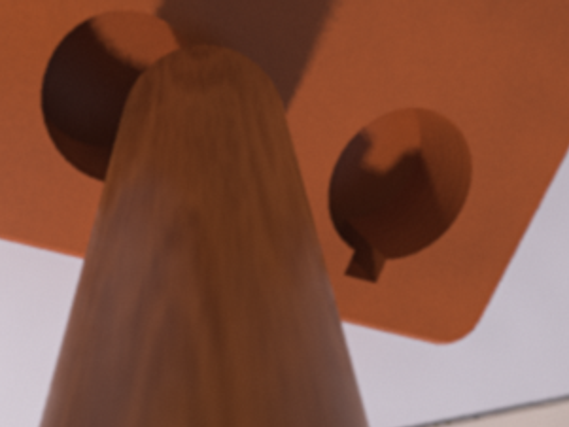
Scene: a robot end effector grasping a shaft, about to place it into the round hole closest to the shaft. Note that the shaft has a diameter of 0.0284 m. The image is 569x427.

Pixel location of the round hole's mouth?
(125, 101)
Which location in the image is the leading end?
(204, 132)
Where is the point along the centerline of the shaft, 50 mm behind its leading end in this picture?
(204, 242)
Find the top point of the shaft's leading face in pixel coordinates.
(204, 44)
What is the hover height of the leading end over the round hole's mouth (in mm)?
9.8 mm
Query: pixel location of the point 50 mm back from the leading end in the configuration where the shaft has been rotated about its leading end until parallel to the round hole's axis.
(290, 234)
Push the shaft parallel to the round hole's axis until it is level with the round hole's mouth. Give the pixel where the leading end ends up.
(192, 118)
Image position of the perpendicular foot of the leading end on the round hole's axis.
(134, 115)
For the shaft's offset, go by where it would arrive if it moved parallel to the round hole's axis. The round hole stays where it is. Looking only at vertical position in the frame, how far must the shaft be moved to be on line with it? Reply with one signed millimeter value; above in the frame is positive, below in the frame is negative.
+3.5 mm
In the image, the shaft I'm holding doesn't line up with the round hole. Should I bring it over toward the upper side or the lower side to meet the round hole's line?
upper
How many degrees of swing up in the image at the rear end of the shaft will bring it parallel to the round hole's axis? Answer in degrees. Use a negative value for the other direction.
1
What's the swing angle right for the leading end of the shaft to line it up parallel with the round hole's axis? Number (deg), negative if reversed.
-13
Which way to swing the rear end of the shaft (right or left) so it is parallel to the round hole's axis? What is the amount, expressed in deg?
right, 13 degrees
